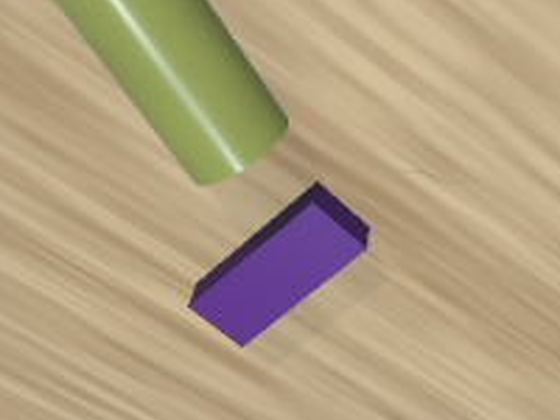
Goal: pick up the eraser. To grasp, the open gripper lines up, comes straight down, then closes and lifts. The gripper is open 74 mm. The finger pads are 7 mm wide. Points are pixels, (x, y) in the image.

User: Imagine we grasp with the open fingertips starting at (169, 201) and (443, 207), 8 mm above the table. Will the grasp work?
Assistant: No.
